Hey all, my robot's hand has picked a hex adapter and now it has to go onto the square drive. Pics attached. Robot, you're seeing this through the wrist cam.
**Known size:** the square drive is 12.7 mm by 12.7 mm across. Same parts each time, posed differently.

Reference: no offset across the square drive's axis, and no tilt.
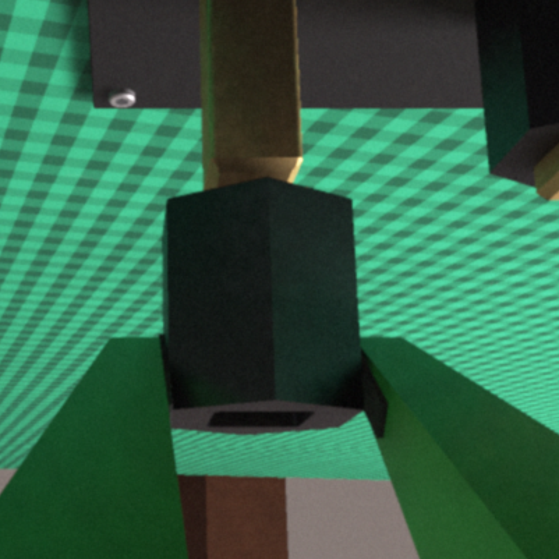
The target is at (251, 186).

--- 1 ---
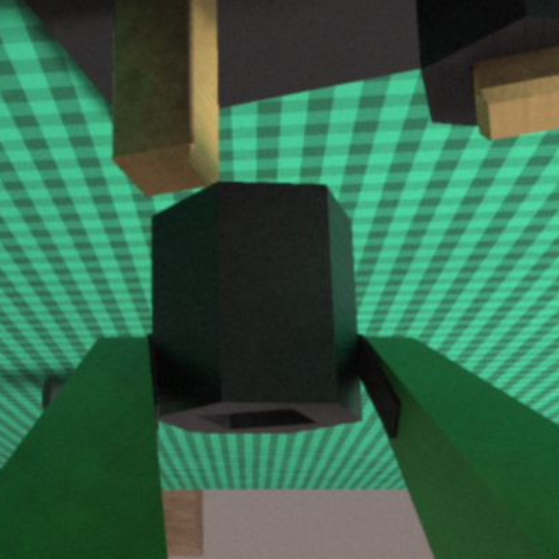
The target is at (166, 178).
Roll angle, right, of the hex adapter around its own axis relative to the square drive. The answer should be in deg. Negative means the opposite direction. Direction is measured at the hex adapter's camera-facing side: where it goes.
-3

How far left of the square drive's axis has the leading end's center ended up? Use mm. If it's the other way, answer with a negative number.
-12

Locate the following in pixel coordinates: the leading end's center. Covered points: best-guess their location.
(252, 217)

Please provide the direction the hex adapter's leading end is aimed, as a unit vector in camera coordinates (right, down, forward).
[0.00, -0.98, 0.21]

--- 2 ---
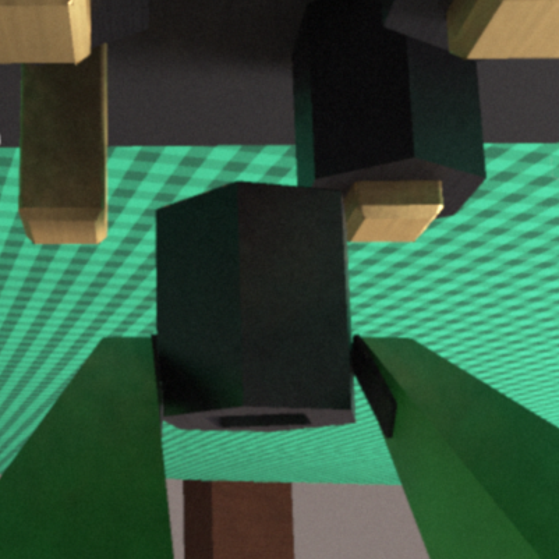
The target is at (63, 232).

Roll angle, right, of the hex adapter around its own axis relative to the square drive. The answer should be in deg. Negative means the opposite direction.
-15

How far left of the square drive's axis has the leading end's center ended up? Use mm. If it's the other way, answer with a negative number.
-28

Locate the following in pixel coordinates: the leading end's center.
(253, 216)

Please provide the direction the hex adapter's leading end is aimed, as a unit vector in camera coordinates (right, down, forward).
[0.00, -0.98, 0.17]

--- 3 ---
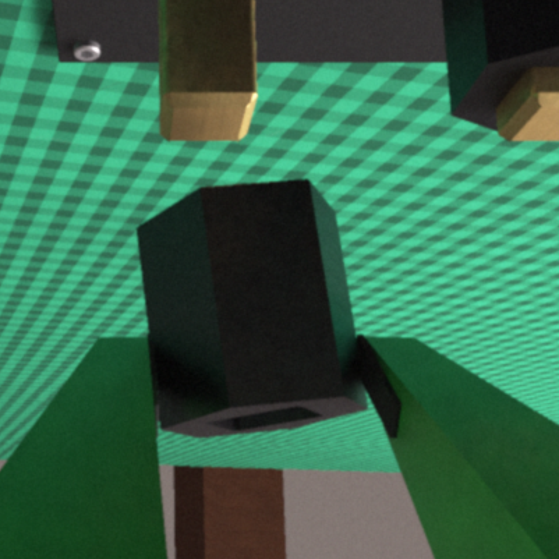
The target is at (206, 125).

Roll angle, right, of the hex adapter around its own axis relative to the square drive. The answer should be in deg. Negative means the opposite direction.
-26

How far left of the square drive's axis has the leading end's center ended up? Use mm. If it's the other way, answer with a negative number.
-4

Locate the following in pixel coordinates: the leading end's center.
(236, 218)

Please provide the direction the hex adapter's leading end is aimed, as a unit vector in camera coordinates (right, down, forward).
[-0.11, -0.97, 0.21]

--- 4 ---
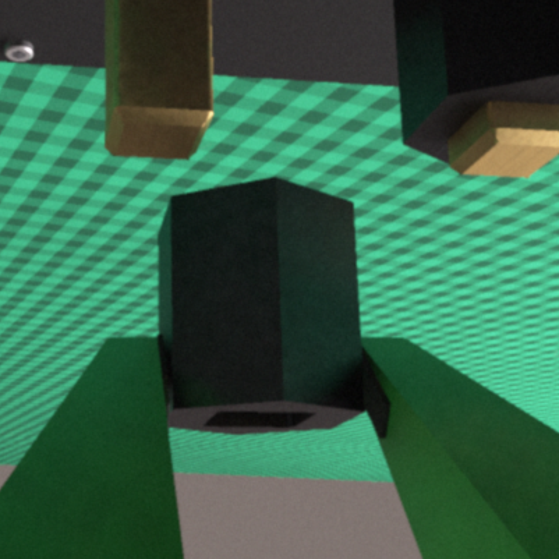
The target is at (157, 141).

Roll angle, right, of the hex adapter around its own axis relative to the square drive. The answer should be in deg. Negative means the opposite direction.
-2

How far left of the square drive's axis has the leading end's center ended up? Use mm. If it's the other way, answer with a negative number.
-13

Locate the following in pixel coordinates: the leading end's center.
(251, 217)

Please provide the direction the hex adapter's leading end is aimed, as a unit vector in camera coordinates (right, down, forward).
[0.00, -0.98, 0.21]

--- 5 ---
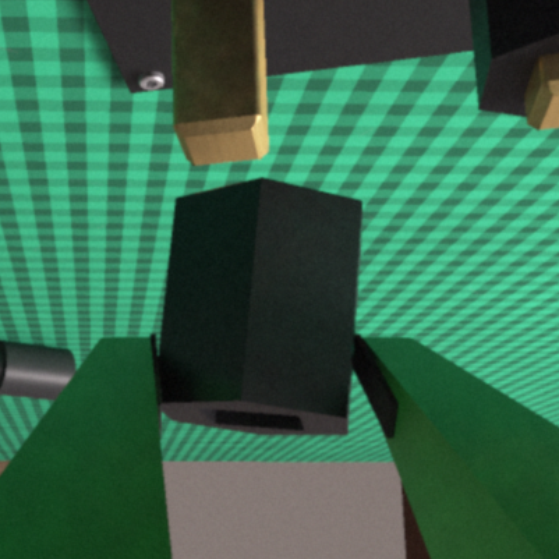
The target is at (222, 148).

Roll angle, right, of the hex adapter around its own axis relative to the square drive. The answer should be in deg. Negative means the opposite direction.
0

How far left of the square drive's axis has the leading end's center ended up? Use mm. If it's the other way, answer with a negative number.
-7

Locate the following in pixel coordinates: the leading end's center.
(271, 217)

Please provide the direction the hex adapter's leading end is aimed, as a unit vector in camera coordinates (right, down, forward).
[0.12, -0.98, 0.18]

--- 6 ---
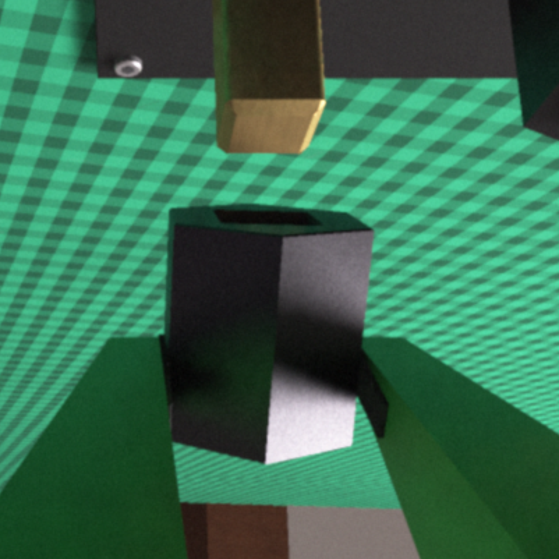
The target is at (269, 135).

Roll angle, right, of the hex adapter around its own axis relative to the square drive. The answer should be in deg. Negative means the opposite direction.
0

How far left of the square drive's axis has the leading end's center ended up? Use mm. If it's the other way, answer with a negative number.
1

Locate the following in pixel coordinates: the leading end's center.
(266, 217)

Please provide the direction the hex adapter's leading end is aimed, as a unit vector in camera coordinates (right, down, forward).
[0.02, -0.95, -0.30]
